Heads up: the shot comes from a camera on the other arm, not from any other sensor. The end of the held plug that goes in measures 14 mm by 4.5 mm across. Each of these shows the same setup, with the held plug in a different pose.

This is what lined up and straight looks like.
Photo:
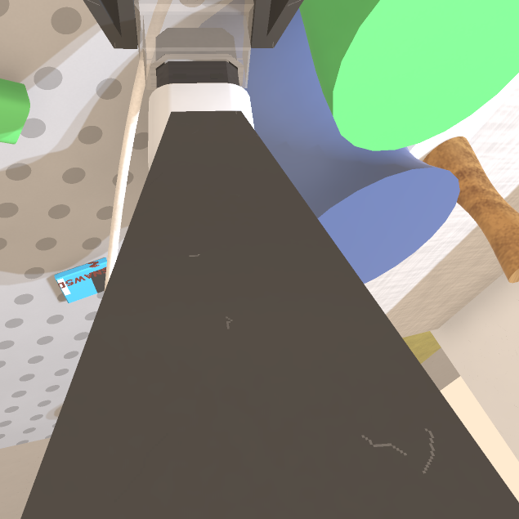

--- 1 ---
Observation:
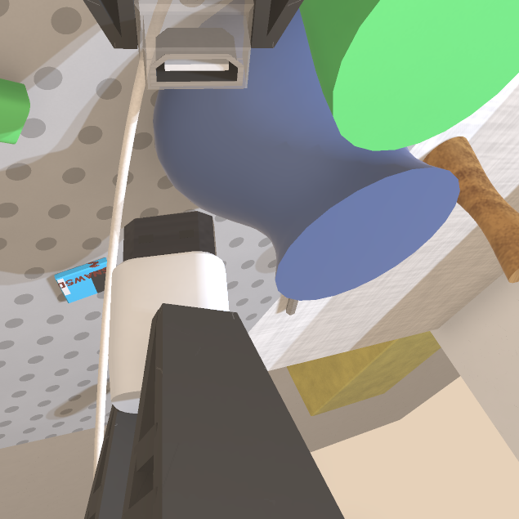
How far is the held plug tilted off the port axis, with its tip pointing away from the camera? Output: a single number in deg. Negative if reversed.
-1
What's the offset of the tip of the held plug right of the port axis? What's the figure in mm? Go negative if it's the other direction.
-6
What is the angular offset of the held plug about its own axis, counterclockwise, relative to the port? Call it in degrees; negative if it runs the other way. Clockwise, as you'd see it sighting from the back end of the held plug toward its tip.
8
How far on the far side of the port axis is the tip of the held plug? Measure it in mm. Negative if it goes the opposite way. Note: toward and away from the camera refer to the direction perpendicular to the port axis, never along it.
9
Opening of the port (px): (197, 70)

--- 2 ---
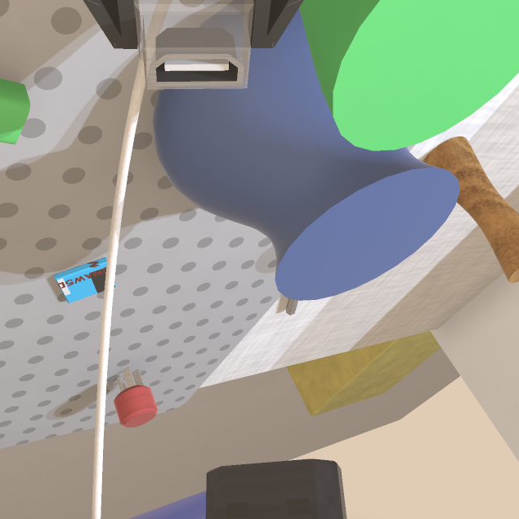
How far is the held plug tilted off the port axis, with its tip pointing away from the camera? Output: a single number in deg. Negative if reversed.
0
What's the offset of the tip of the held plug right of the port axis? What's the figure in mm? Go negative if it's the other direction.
5
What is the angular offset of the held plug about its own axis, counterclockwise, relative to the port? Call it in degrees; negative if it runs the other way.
21
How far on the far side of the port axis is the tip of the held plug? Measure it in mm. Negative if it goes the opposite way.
1
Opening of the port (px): (197, 70)

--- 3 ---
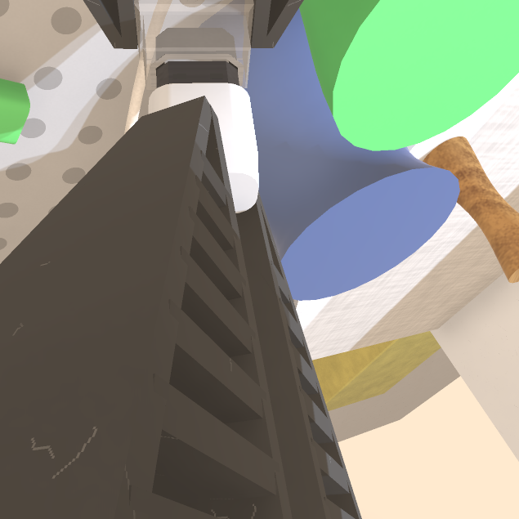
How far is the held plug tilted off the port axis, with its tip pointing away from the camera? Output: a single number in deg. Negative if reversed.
0
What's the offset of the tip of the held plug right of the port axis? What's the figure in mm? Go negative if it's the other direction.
0
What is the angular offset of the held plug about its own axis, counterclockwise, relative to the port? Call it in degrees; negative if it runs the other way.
0
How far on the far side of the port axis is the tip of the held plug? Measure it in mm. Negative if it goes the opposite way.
0
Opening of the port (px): (197, 70)

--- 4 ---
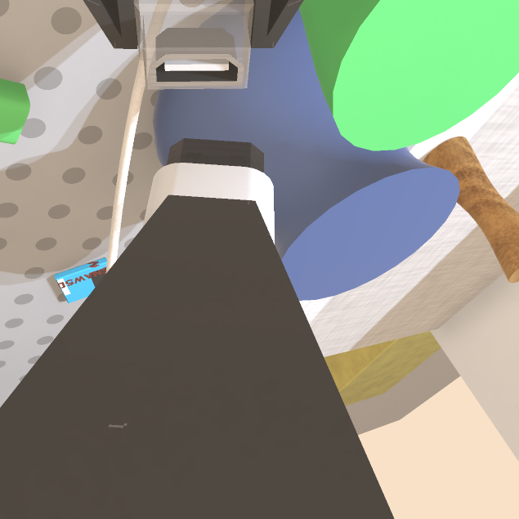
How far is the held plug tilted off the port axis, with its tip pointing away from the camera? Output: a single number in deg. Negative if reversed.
9
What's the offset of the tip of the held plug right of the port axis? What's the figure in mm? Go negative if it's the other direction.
2
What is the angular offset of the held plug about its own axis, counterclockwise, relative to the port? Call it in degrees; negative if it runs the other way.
0
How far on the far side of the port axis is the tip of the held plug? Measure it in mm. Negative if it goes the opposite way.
-1
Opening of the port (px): (197, 70)

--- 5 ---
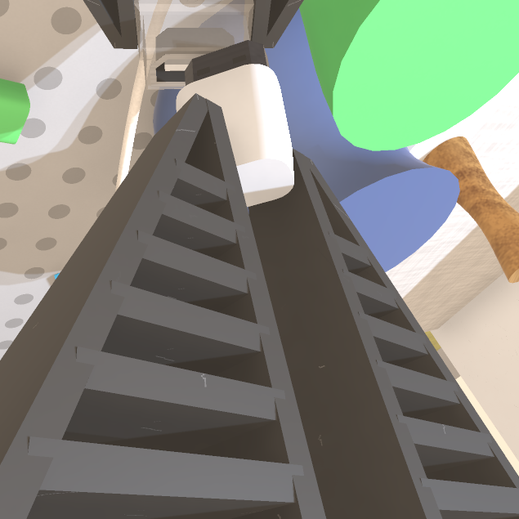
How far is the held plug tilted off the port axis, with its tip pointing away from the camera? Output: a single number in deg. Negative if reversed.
-1
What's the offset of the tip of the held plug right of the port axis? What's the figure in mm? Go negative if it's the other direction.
5
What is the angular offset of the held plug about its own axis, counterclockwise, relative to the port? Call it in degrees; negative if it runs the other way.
22
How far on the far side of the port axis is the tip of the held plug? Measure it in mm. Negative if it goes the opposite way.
-3
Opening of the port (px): (197, 70)

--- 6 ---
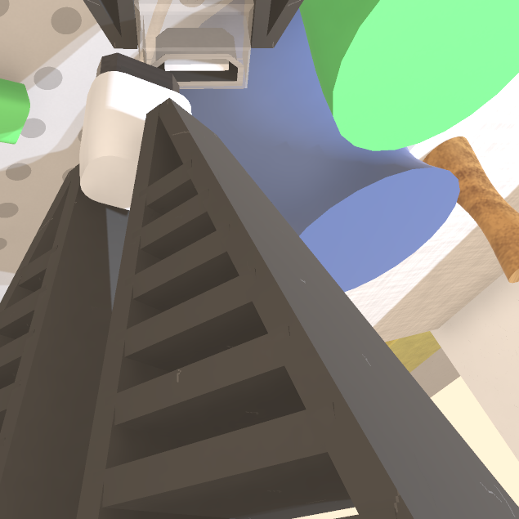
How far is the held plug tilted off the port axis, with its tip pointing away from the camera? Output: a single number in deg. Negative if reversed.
4
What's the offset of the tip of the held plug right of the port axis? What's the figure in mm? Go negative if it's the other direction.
-10
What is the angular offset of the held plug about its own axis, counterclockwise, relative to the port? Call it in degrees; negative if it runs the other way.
-25
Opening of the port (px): (197, 70)

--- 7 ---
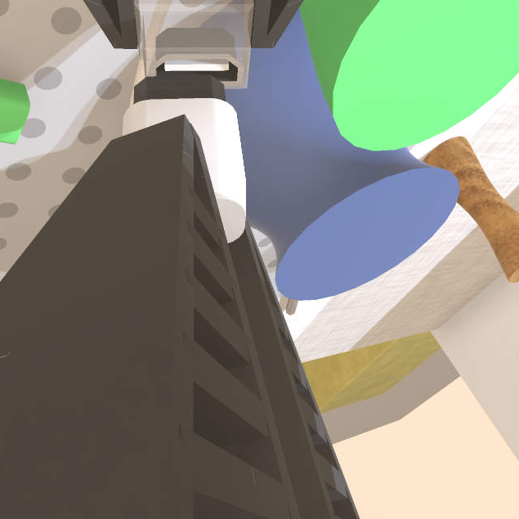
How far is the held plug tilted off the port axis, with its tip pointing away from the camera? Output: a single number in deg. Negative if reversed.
3
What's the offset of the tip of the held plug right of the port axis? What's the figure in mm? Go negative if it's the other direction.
-3
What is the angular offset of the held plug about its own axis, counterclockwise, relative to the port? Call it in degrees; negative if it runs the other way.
1
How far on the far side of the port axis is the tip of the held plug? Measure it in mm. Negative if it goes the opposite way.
-4
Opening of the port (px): (197, 70)
